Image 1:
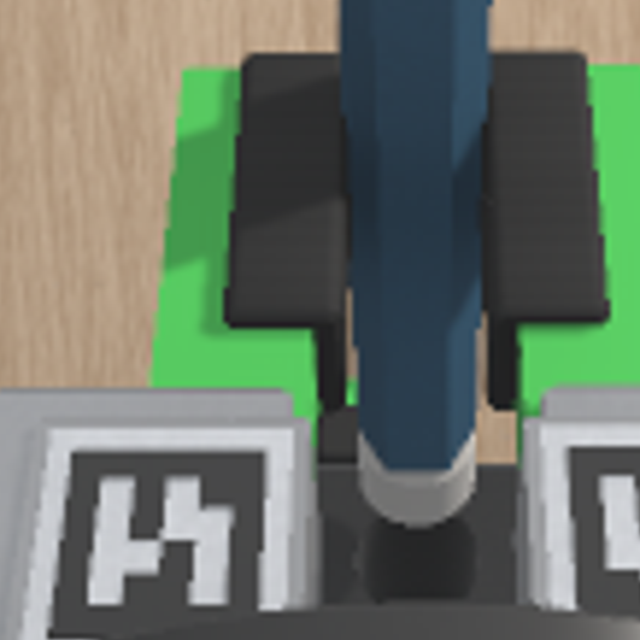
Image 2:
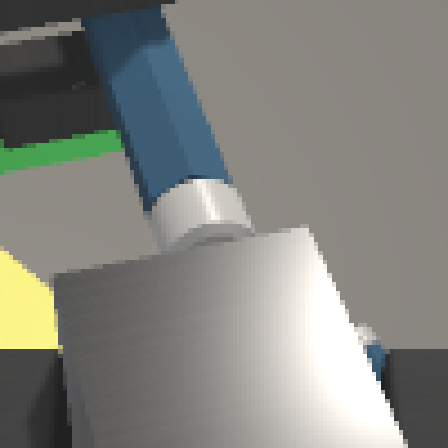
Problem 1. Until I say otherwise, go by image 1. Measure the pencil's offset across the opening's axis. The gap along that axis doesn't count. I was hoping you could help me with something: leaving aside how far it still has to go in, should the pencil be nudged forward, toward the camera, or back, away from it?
forward
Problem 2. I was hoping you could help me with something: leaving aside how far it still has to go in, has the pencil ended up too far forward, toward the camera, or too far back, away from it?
back
